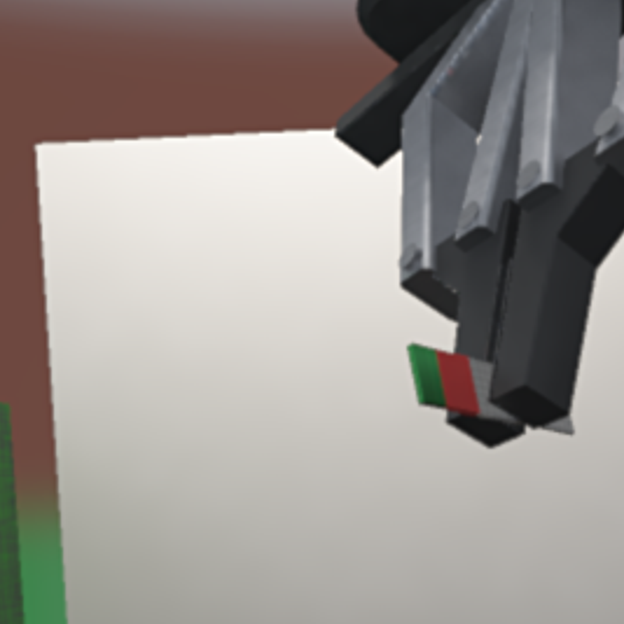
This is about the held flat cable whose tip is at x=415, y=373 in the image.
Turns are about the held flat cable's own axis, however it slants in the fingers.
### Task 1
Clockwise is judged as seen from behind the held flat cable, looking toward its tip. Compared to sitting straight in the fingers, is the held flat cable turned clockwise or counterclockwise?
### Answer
Clockwise
